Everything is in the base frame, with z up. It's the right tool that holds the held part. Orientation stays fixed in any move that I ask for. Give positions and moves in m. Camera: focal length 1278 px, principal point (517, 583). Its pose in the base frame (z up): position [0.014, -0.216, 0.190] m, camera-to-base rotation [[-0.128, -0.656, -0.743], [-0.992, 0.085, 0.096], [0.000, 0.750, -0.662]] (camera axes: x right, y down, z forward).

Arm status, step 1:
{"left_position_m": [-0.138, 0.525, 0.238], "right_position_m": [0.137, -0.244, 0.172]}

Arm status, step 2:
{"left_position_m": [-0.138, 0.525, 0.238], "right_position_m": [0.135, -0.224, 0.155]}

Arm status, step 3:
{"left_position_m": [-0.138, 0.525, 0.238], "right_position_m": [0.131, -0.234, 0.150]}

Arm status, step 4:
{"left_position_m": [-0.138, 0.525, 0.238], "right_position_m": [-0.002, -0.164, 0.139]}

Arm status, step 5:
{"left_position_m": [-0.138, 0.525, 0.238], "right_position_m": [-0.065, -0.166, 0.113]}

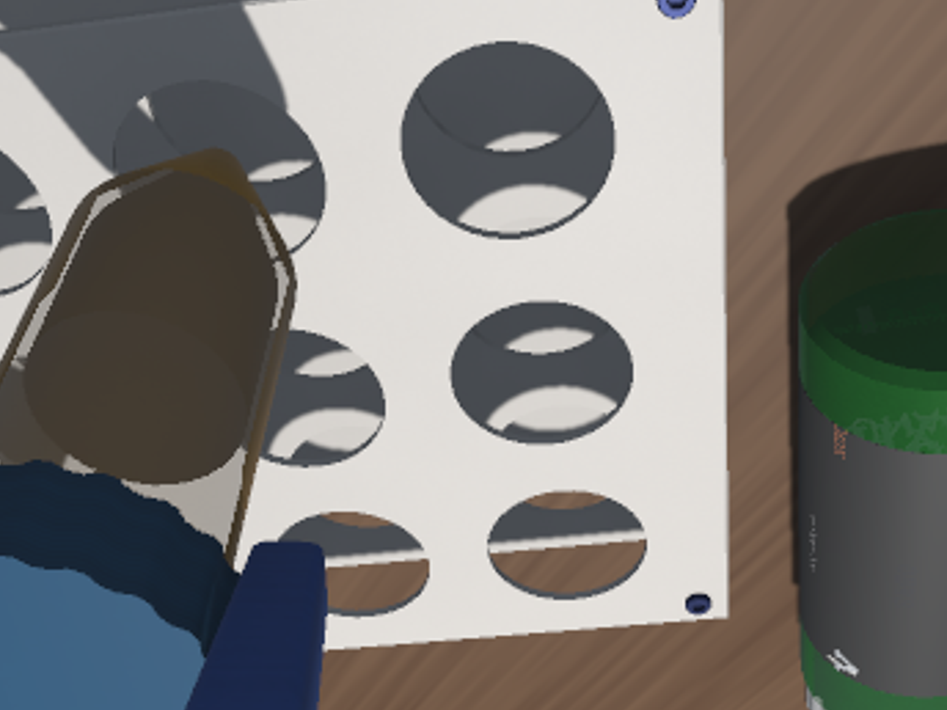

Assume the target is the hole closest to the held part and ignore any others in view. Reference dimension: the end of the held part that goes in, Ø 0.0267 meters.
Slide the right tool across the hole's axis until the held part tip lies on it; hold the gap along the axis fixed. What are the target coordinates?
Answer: [-0.066, -0.166, 0.113]
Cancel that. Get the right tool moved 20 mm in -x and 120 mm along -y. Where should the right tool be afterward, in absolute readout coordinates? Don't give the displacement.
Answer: [-0.085, -0.286, 0.113]
